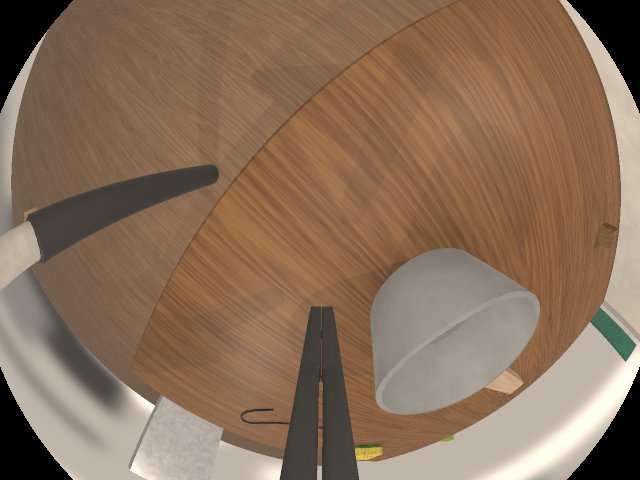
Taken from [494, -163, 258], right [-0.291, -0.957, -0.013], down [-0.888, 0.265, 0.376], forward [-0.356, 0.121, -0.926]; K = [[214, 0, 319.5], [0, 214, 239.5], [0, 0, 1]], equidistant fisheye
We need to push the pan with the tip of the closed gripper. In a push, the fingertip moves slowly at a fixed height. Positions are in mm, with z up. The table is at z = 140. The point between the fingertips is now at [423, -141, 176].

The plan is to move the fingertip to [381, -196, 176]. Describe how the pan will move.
It slides along with almost no turn.

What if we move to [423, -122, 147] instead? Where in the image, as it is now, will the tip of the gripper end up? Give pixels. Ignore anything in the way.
[292, 291]

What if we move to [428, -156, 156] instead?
[344, 279]

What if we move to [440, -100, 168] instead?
[241, 296]

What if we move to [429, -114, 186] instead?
[263, 329]

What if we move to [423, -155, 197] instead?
[350, 339]
